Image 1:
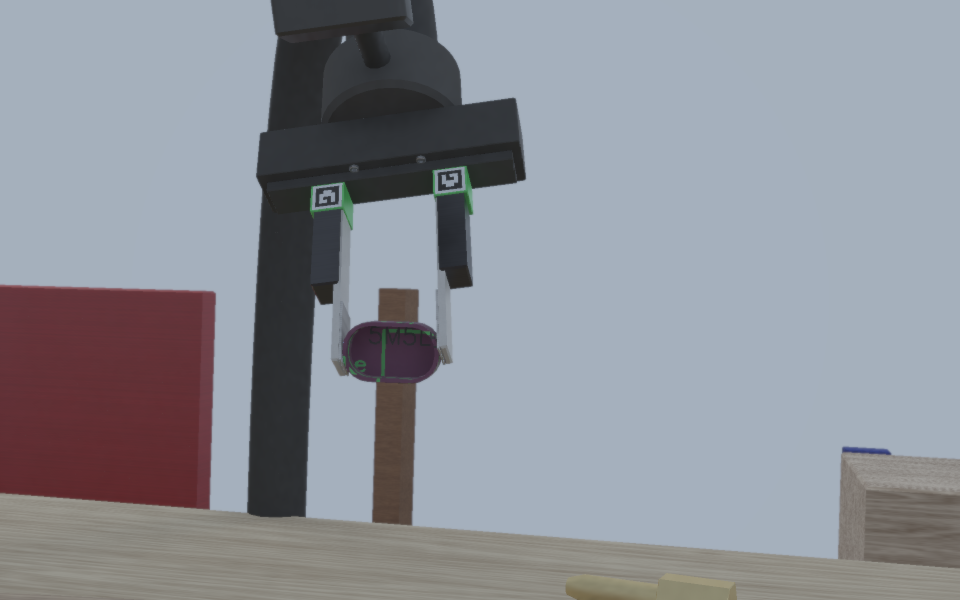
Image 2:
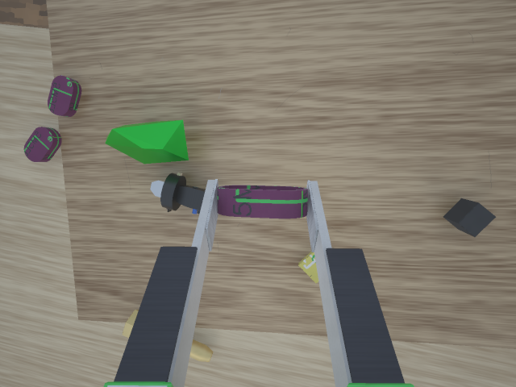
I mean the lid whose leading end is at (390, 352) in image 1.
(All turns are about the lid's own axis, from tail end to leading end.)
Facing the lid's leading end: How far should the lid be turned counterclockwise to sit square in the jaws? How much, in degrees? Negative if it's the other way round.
9

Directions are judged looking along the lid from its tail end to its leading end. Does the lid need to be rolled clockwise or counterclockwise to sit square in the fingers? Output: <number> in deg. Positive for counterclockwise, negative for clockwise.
-9

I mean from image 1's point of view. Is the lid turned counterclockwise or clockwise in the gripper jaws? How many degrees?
clockwise, 9 deg

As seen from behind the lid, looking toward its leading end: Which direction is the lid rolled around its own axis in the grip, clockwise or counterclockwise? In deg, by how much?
counterclockwise, 9 deg
